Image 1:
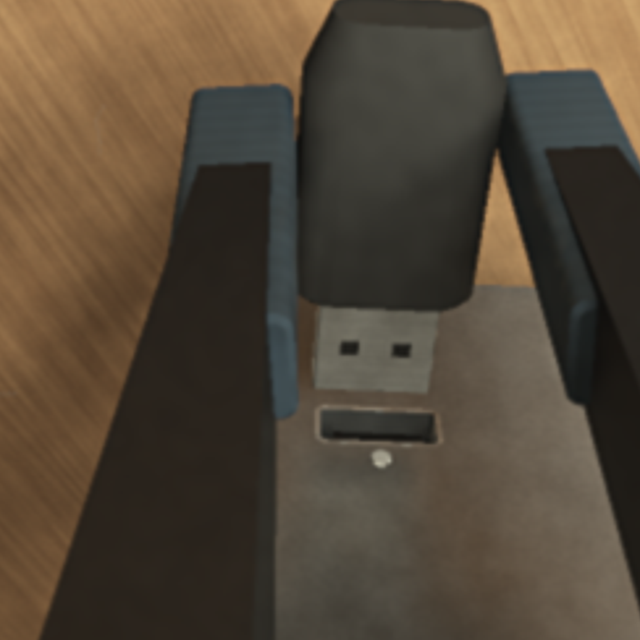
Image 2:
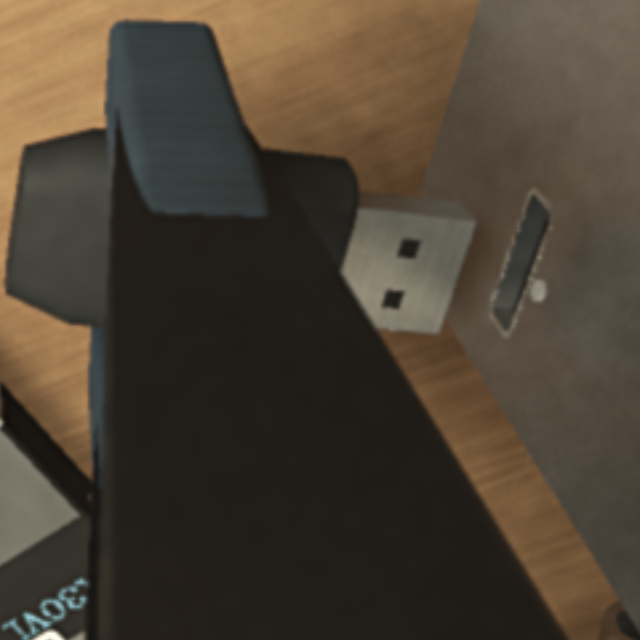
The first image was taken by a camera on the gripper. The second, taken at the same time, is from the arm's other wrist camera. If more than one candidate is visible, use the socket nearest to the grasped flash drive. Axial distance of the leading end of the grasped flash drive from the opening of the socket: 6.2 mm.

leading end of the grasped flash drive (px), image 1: (369, 378)
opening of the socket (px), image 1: (378, 426)
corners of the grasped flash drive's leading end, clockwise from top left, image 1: (312, 363), (424, 368), (427, 394), (312, 389)
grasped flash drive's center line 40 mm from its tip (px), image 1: (409, 27)
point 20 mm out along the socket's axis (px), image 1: (396, 273)
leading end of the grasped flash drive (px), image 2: (451, 269)
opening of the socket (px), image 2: (520, 264)
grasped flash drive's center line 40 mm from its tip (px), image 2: (31, 222)
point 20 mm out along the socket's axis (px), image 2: (316, 240)
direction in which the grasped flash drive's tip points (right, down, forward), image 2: [0.99, 0.09, 0.14]
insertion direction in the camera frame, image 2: [0.99, 0.09, 0.14]
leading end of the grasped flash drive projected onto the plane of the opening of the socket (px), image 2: (513, 276)
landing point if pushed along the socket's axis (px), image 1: (364, 423)
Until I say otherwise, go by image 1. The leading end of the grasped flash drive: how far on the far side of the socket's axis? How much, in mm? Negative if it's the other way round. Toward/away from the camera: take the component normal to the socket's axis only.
0.1
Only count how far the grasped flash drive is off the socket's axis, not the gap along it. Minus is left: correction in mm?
1.5 mm
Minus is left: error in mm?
-1.5 mm
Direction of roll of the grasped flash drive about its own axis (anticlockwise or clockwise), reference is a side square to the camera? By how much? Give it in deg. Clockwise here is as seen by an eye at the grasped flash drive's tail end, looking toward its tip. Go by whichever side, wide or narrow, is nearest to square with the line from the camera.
anticlockwise, 7 degrees
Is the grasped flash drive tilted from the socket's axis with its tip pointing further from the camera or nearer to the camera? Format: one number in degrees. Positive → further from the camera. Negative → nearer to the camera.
0
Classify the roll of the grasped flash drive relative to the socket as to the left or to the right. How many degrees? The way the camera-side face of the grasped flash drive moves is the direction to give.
0 degrees
